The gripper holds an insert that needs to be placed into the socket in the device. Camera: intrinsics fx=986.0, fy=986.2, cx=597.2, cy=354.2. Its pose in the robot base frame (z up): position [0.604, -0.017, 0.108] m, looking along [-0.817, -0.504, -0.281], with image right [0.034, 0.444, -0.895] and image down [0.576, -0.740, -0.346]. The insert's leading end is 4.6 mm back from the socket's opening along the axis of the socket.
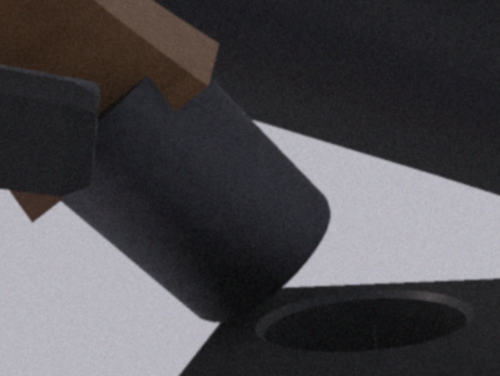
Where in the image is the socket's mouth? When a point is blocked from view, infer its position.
(366, 317)
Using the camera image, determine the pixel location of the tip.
(267, 260)
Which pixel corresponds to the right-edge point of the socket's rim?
(465, 309)
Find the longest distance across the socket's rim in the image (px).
203 px
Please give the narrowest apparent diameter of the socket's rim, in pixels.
56 px
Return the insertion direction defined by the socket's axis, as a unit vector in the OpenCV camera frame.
[0.01, 0.95, 0.32]
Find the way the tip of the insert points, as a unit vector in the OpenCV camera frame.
[0.52, 0.62, 0.59]
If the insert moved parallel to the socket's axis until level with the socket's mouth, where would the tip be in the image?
(273, 310)
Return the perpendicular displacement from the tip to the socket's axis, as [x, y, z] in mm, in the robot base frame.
[2.8, 4.6, -7.5]
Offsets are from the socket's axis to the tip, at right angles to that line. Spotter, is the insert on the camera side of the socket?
No
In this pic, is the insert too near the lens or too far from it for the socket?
Too far
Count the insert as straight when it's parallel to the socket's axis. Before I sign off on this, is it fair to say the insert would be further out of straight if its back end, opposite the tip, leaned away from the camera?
No
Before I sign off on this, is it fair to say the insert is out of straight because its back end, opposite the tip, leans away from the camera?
No
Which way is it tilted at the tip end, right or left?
right
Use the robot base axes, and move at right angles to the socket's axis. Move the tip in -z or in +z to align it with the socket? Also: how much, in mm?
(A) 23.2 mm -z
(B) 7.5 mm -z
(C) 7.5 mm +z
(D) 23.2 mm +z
B
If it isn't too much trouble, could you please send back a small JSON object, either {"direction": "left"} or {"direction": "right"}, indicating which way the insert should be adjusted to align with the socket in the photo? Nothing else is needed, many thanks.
{"direction": "right"}
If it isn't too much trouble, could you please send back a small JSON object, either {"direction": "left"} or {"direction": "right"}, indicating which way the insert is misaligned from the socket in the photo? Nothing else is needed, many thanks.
{"direction": "left"}
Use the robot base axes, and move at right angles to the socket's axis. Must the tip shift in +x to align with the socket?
yes
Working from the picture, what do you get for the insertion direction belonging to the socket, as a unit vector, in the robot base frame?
[0.28, -0.86, -0.43]
